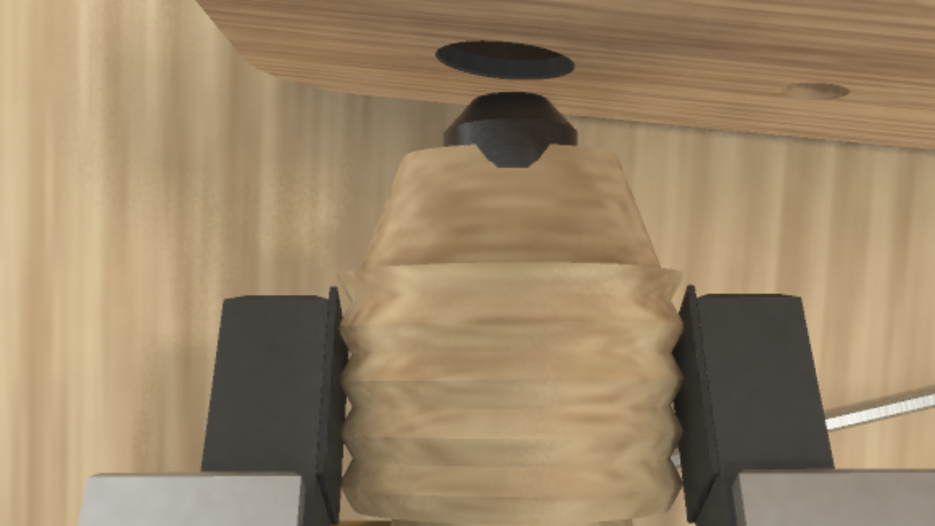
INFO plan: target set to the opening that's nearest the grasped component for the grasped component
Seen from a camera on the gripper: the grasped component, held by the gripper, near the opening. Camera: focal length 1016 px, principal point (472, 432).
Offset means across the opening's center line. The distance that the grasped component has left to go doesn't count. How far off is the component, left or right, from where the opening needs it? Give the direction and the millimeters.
1 mm right

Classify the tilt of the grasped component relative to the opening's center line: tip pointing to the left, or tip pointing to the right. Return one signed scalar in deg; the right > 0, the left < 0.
-6

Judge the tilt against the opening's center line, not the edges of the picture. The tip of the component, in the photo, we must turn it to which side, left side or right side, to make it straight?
right

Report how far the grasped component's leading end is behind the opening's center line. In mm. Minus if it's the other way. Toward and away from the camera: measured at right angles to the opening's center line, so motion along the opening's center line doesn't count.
-4

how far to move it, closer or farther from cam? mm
farther, 4 mm

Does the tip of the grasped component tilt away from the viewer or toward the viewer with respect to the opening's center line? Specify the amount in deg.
Away, 3 deg
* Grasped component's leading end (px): (510, 102)
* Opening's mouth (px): (505, 61)
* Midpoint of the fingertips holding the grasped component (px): (510, 318)
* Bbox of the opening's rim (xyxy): [438, 41, 572, 79]
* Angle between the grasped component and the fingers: 31 deg
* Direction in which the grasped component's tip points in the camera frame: [0.00, -1.00, -0.05]

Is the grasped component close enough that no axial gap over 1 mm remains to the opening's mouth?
No
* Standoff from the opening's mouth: 6 mm
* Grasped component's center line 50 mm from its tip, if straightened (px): (473, 491)
